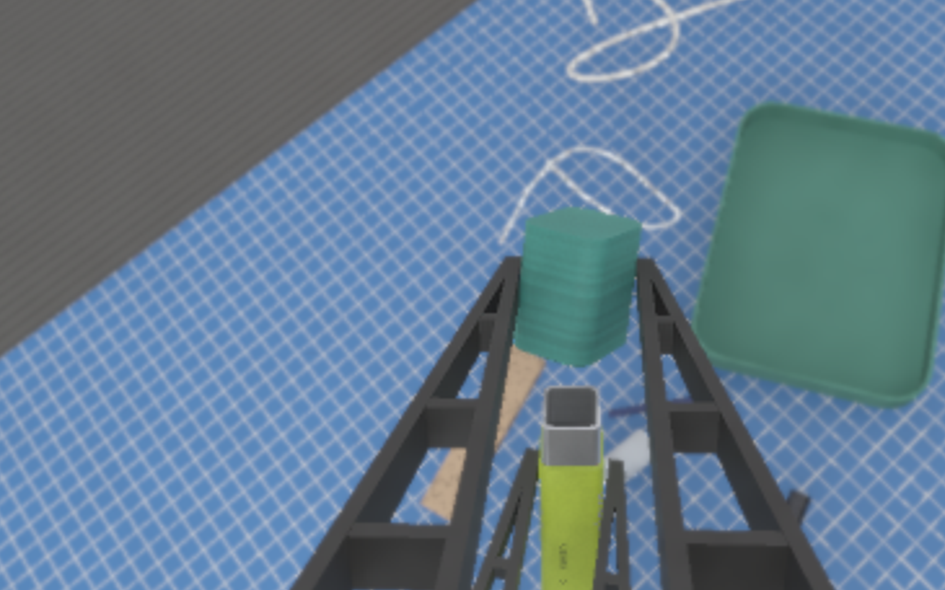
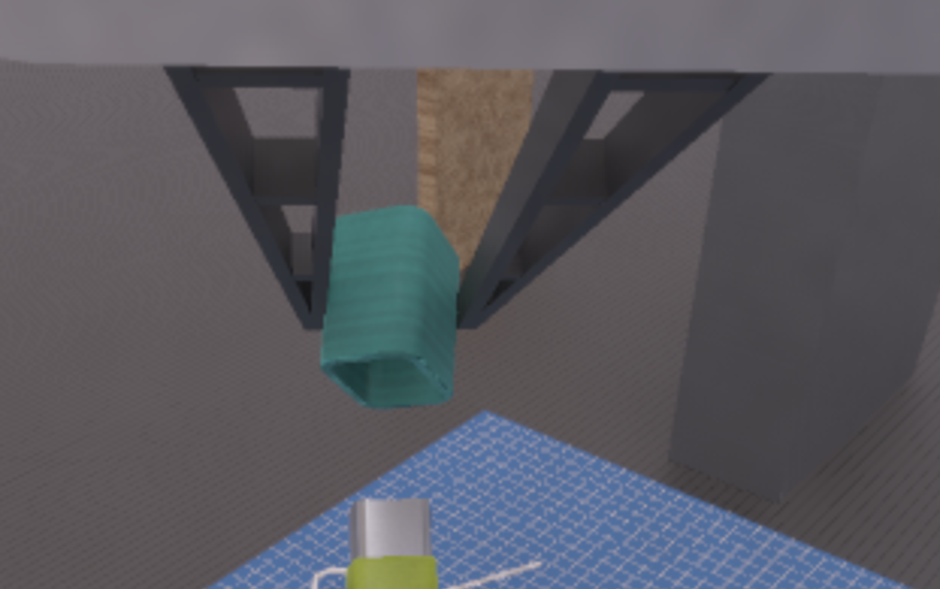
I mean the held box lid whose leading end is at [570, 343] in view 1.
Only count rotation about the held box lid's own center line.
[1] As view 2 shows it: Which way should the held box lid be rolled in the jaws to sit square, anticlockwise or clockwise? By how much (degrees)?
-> clockwise, 27°
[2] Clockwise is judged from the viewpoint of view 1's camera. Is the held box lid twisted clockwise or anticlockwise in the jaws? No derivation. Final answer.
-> clockwise
